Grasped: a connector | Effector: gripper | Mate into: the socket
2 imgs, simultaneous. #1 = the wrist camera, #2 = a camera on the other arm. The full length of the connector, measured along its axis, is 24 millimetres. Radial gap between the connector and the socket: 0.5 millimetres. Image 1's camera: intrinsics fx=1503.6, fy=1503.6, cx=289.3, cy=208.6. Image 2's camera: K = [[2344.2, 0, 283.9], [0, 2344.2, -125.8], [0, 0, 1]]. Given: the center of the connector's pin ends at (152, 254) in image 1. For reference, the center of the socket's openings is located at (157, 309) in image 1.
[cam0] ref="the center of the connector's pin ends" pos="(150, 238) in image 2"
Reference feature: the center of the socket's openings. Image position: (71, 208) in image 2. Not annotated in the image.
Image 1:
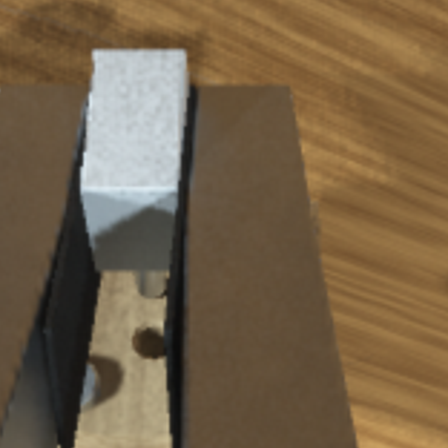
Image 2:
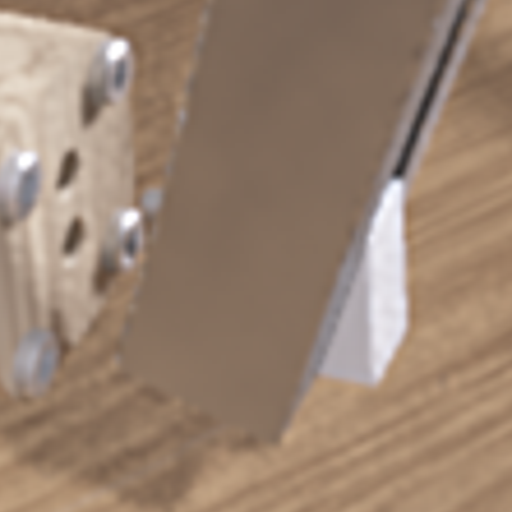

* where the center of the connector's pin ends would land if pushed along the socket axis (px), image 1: (158, 297)
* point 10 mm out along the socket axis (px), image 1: (150, 258)
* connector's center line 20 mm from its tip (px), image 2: (345, 275)
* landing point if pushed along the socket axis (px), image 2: (72, 221)
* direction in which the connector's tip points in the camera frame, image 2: [-0.93, -0.12, 0.35]
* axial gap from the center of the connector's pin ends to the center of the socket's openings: 8 mm
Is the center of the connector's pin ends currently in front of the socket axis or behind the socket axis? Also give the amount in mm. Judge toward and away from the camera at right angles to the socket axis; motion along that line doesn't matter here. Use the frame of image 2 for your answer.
behind, 1 mm
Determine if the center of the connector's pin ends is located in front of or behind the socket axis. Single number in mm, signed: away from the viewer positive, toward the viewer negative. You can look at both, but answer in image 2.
1
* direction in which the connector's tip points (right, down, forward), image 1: [0.00, 0.57, 0.82]
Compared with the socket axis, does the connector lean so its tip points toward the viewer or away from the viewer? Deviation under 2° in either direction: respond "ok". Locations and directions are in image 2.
ok
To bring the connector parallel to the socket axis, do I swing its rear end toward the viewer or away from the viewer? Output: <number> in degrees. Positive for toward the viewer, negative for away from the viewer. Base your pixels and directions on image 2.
-1
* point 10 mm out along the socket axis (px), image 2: (165, 228)
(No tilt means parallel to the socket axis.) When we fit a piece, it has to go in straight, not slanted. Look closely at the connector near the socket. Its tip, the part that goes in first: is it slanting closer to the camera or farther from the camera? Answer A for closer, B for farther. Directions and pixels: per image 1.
B
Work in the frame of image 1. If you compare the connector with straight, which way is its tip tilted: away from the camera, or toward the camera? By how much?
Away from the camera, 2 degrees
